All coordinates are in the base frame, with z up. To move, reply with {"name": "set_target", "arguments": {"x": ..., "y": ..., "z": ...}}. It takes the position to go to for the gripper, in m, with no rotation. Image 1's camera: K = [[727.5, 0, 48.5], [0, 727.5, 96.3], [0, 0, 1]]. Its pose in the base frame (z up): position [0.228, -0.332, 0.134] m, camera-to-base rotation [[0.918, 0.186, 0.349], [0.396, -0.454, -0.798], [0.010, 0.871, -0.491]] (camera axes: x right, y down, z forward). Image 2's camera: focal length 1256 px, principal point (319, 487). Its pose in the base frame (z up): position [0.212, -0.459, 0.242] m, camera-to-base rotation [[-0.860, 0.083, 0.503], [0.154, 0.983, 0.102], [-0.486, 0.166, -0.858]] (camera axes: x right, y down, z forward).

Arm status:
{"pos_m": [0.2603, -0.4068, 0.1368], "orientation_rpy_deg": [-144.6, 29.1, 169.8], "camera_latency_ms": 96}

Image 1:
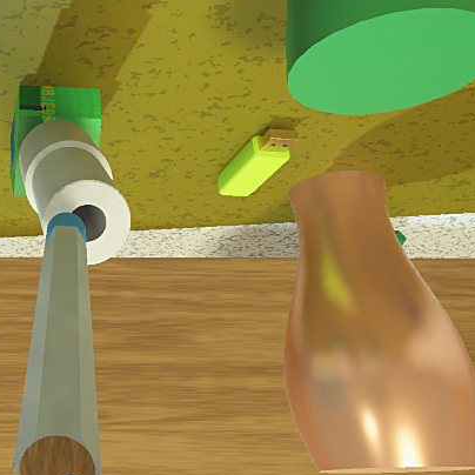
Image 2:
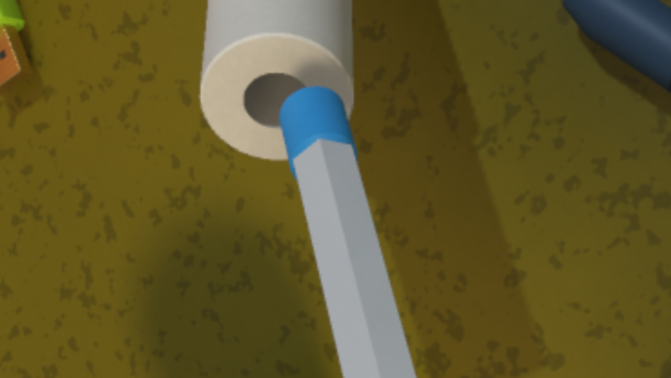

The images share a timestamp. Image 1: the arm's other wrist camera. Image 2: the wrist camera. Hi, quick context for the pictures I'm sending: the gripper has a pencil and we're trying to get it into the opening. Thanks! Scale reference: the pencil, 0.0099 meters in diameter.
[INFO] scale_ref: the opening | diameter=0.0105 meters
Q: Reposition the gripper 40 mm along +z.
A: {"name": "set_target", "arguments": {"x": 0.2603, "y": -0.4068, "z": 0.1768}}
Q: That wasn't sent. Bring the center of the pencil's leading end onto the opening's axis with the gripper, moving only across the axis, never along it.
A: {"name": "set_target", "arguments": {"x": 0.2667, "y": -0.4052, "z": 0.1371}}
